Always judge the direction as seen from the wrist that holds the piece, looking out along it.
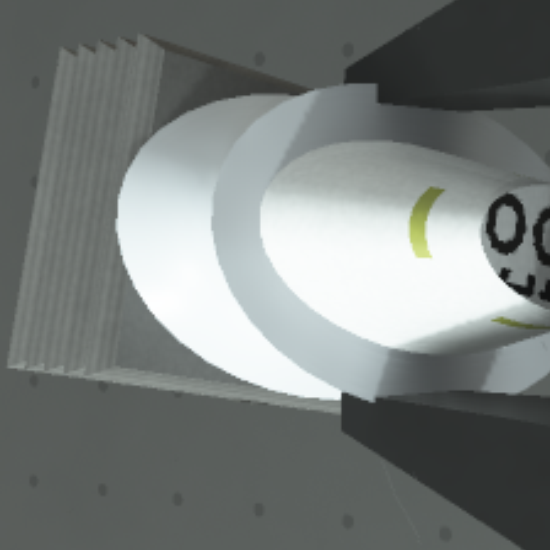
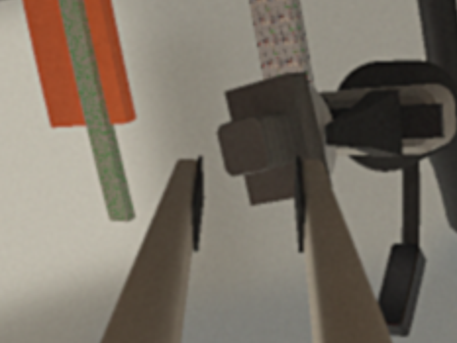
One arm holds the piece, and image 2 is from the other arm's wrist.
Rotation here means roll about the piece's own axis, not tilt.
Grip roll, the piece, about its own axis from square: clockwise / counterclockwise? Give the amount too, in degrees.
clockwise, 10°
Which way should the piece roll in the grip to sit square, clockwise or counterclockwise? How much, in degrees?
counterclockwise, 10°
